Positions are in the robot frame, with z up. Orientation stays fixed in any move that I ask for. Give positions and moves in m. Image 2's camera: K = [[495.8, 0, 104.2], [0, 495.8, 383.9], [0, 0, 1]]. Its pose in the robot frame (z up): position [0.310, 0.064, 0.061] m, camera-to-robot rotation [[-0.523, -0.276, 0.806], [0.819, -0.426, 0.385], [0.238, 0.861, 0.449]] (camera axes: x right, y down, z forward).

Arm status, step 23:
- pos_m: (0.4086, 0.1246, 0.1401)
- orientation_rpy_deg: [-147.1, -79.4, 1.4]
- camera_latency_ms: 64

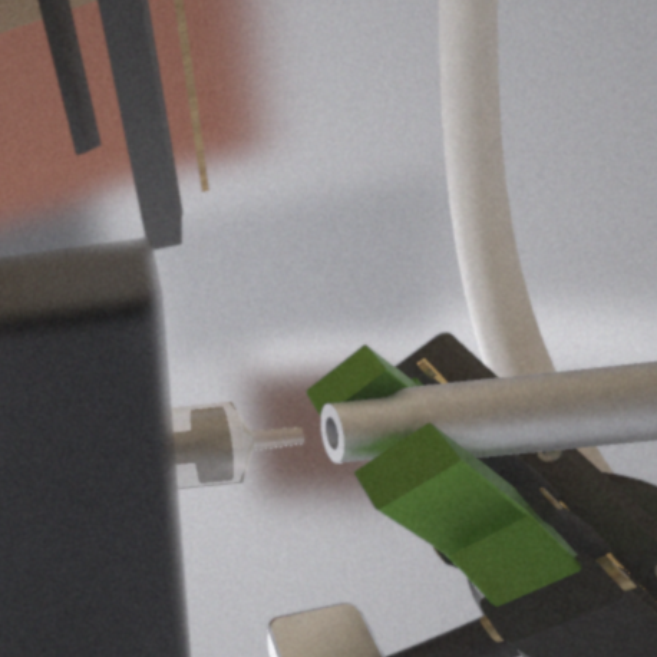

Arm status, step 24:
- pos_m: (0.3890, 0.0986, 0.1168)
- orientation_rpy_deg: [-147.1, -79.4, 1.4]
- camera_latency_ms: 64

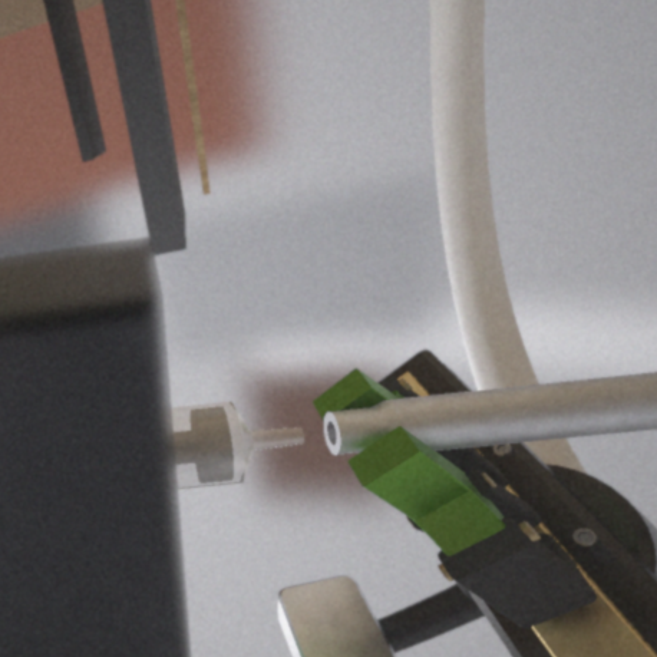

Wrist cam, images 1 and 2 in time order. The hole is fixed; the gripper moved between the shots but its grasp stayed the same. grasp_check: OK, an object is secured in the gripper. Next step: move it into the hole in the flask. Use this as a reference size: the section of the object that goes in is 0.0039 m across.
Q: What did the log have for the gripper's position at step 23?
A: (0.4086, 0.1246, 0.1401)
